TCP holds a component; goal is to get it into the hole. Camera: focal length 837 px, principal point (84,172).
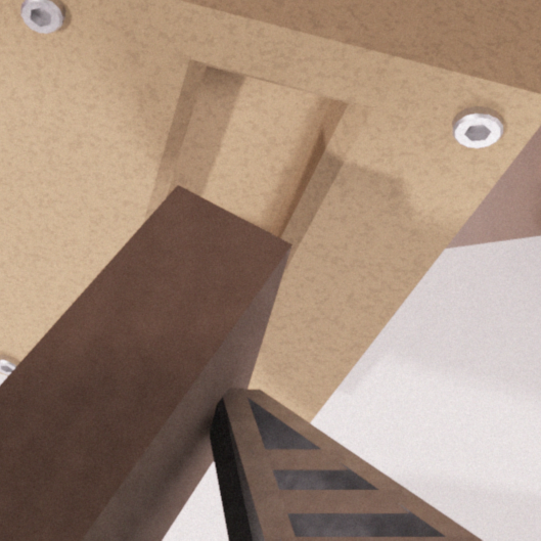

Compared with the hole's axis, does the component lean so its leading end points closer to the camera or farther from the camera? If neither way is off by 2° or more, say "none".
none
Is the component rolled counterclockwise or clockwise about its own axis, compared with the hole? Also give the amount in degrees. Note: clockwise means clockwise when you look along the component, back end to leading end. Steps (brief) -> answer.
Across its leading end, its midline runs from (164,291) to (260,348)
Matched to the hole, that would run from (164,287) to (259,351)
So it's rolled about 7° counterclockwise
=> 7° counterclockwise
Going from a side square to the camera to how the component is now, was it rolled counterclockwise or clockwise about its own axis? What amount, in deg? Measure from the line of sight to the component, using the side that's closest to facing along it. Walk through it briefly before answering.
Across its leading end, its midline runs from (164,291) to (260,348)
Square to the camera, that would run from (166,284) to (257,354)
So it's rolled about 13° counterclockwise
=> 13° counterclockwise
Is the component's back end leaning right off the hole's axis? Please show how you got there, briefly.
Leading end at (211,318)
20 mm back along its center line: (104,462)
If it were straight, that would be at (177,497)
The difference has a component of 78.6 px left
At about 10.74 px/mm, that's 78.6 / 10.74 = 7.3 mm
Its back end leans asin(7.3 / 20) = 21° that way, so its leading end points right
=> no
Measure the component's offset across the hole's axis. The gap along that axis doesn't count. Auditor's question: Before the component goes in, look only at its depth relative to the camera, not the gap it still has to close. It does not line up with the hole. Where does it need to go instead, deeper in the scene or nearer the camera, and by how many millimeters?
Deeper in the scene, 2.6 mm
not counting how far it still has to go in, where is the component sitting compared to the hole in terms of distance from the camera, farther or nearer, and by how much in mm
nearer, 2.6 mm
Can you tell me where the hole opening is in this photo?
(229,208)
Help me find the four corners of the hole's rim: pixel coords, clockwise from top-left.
(203,77), (347,115), (249,308), (142,277)
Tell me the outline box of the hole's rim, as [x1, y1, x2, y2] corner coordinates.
[142, 77, 347, 308]
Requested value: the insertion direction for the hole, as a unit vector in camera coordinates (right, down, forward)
[0.25, -0.72, 0.65]
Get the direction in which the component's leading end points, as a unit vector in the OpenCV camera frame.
[0.59, -0.59, 0.55]
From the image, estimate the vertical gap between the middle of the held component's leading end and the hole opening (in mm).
18.2
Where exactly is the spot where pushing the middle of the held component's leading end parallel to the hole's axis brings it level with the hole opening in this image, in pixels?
(234,195)
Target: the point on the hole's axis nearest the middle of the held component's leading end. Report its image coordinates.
(206,331)
